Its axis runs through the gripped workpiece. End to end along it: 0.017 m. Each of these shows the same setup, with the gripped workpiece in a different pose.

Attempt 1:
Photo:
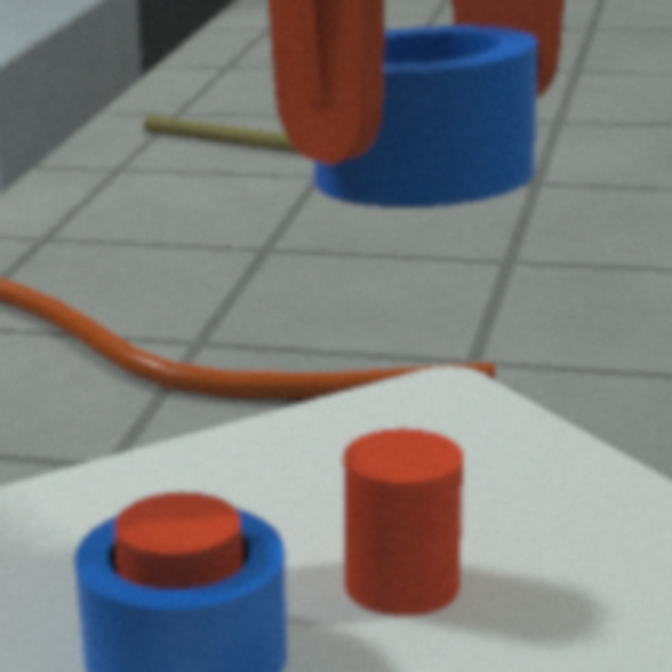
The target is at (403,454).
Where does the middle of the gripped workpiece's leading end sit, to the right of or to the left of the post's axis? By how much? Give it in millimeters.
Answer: Right, 2.3 mm
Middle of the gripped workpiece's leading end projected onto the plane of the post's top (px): (419,446)
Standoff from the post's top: 40.3 mm

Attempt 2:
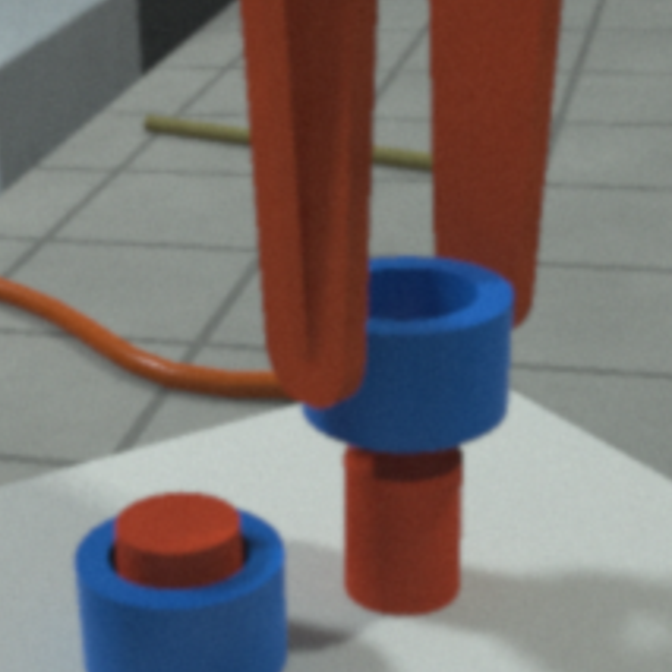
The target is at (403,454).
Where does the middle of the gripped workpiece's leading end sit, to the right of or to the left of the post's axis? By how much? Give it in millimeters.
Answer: 0.0 mm
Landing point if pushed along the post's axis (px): (403,454)
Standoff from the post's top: 7.6 mm

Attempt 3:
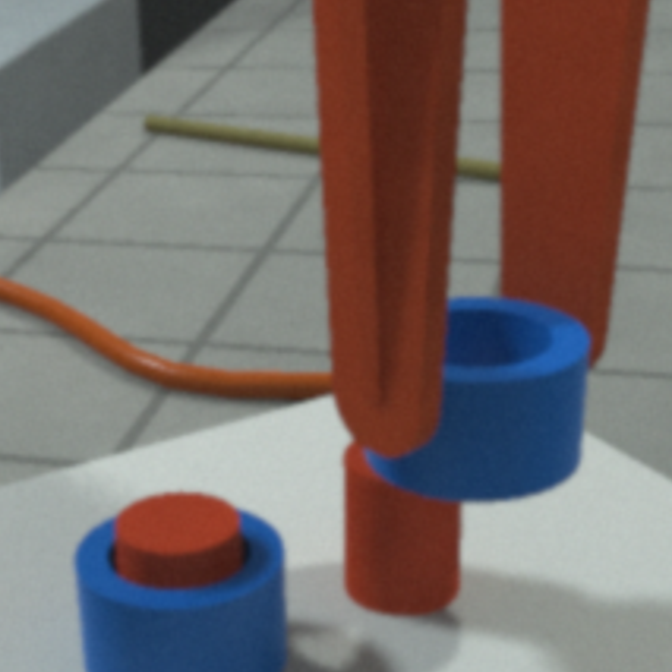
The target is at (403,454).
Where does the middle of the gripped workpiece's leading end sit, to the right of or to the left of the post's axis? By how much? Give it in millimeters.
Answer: Right, 9.5 mm
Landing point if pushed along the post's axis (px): (470,483)
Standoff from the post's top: 4.7 mm

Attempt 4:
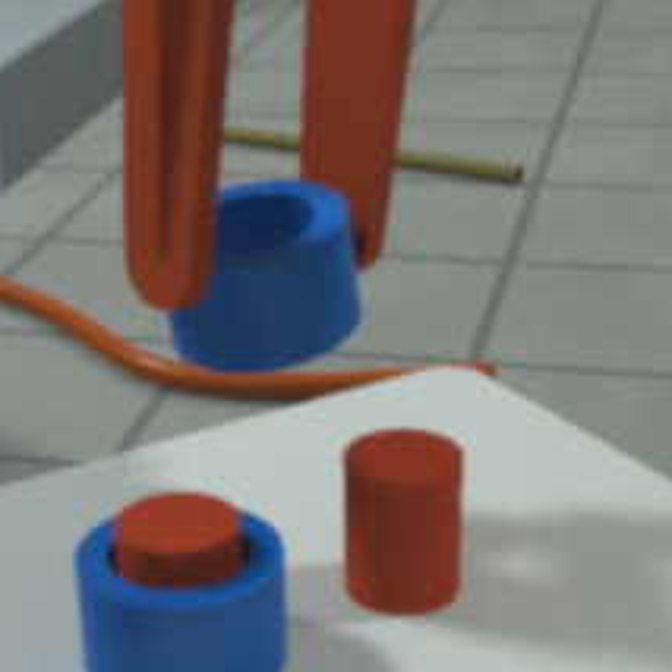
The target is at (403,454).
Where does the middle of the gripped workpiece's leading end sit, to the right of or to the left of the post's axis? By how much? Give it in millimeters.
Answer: Left, 19.8 mm
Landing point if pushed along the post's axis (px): (268,399)
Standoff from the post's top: 12.4 mm

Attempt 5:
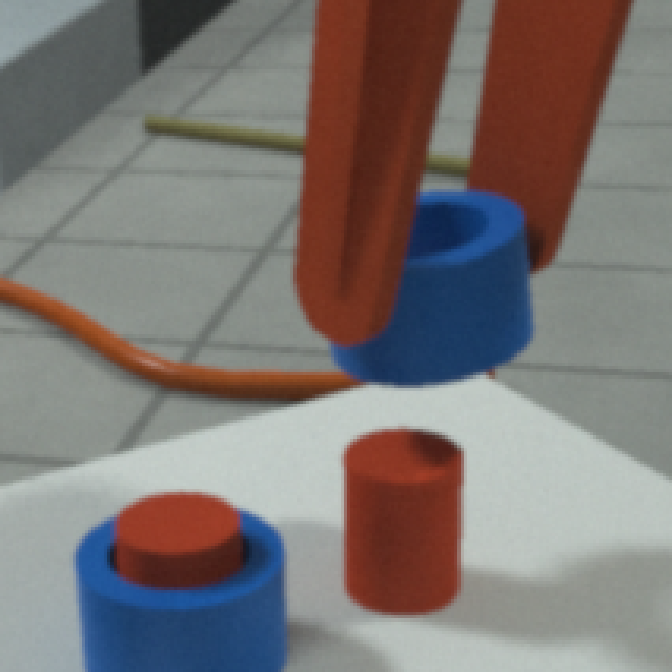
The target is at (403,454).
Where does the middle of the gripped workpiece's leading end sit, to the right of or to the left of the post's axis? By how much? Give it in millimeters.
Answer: Right, 3.9 mm
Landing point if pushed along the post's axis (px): (430,426)
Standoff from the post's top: 13.8 mm

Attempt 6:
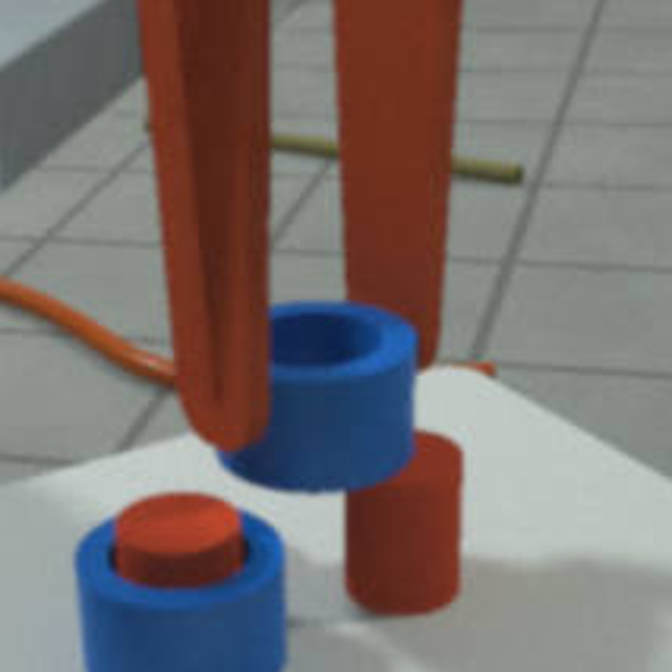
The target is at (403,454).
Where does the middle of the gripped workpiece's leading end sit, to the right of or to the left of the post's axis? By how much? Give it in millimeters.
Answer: Left, 12.8 mm
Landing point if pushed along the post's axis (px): (314,449)
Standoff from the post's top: 0.2 mm

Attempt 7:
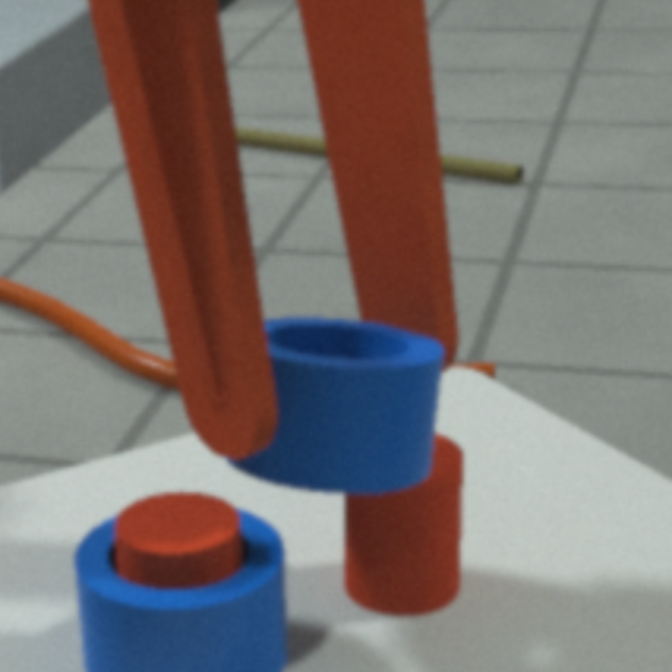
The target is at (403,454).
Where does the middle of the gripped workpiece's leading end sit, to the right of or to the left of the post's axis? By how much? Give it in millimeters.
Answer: Left, 10.8 mm
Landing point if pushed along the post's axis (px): (326,480)
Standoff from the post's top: 3.0 mm

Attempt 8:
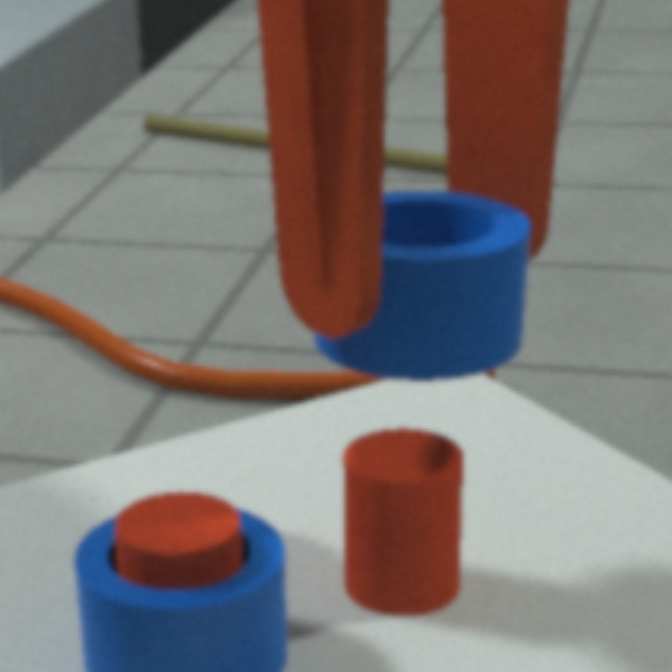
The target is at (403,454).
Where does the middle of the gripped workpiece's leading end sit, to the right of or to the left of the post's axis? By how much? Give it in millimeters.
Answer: Right, 1.7 mm
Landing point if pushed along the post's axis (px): (415,442)
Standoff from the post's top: 16.2 mm
